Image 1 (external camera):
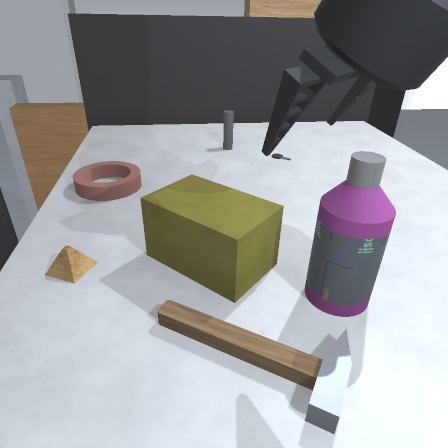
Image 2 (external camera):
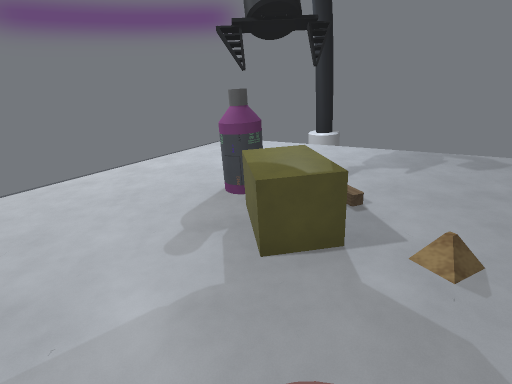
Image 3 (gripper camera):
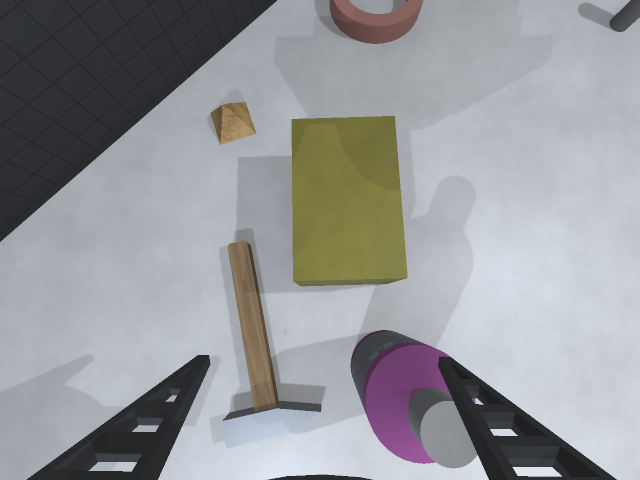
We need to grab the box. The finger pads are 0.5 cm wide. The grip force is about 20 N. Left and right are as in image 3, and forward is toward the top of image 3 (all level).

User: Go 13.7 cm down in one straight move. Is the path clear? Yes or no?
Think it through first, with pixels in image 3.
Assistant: Path of the gripper's tip: (323, 360) to (323, 330)
Height above the table: 17.7 cm to 4.1 cm
After 5.2 cm, a finger hits the bottle at (448, 400).
Answer: No
